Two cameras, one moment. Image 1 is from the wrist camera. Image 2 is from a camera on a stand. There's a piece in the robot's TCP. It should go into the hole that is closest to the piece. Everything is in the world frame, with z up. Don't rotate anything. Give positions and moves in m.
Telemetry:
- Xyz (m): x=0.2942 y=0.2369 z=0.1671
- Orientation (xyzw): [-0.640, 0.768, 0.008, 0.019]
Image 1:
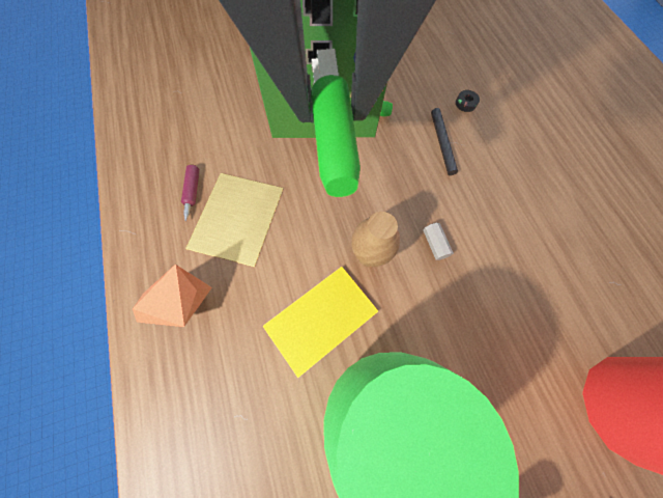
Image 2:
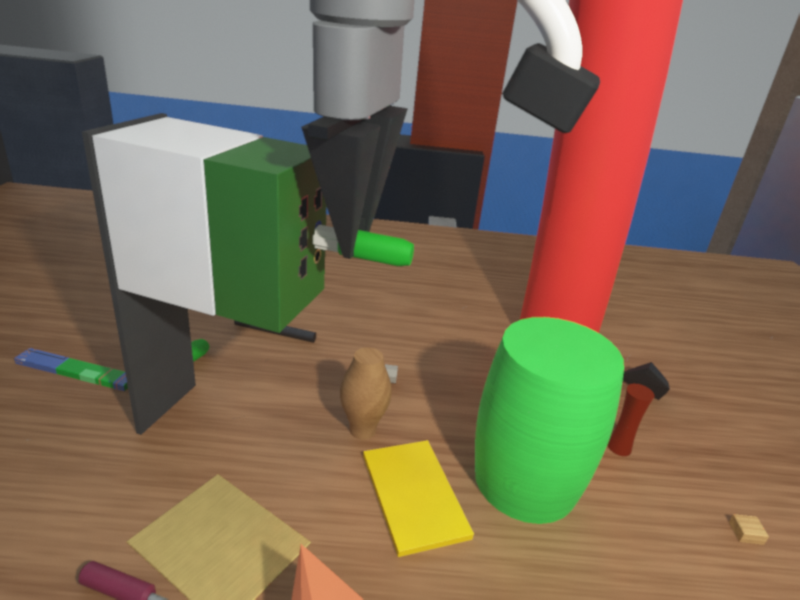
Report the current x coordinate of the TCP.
0.2942 m

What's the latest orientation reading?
[-0.640, 0.768, 0.008, 0.019]
